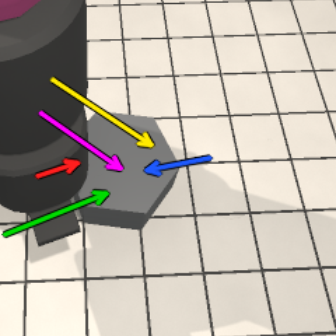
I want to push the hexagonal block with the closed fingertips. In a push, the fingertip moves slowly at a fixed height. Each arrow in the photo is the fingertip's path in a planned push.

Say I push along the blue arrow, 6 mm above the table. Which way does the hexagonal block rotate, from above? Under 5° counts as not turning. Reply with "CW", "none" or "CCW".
none

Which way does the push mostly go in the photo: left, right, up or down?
left
